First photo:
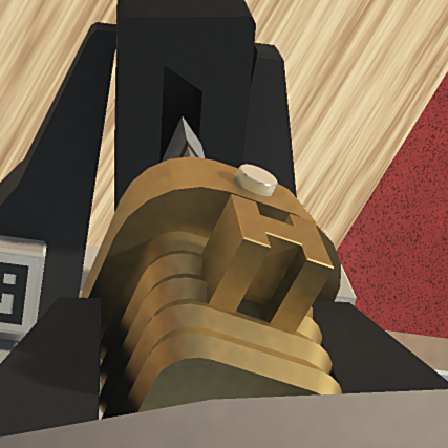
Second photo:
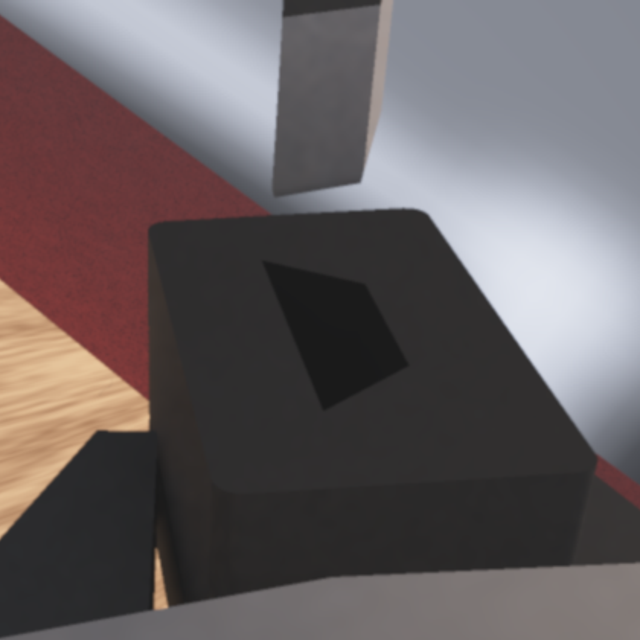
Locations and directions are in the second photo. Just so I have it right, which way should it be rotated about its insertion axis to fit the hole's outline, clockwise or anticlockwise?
Anticlockwise

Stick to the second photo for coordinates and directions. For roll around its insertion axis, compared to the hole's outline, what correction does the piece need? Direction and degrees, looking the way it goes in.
Counterclockwise 20°

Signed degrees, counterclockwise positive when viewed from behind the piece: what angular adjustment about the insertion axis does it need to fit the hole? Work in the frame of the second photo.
+20

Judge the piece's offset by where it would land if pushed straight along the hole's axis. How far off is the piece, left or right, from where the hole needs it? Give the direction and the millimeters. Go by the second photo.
1.1 mm left

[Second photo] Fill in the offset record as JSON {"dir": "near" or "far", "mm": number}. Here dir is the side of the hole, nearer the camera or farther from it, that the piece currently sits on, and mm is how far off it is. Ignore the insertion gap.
{"dir": "near", "mm": 2.0}

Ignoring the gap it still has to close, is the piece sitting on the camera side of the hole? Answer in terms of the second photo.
Yes

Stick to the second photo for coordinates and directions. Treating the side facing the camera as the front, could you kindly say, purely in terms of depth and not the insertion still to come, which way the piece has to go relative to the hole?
Toward the back
